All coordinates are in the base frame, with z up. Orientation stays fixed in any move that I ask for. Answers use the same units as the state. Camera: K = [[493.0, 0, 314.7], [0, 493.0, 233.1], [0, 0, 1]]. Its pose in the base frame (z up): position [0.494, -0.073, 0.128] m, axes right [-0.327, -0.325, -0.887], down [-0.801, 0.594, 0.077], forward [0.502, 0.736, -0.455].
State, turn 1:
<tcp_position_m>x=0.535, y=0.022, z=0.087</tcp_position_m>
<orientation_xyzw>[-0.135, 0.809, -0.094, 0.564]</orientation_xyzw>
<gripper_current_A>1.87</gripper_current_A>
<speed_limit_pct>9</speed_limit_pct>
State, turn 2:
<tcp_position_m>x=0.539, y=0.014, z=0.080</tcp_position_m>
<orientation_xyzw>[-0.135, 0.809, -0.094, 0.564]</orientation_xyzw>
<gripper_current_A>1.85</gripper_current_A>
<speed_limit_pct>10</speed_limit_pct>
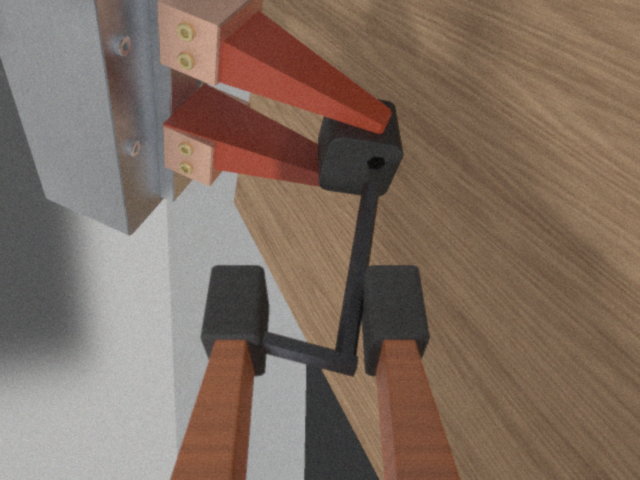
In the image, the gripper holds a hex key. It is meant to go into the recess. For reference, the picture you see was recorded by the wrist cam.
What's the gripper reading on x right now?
0.539 m
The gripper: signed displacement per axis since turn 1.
x=0.004, y=-0.008, z=-0.007
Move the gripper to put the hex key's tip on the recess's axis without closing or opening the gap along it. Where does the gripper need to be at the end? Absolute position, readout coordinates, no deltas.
x=0.538, y=0.015, z=0.078
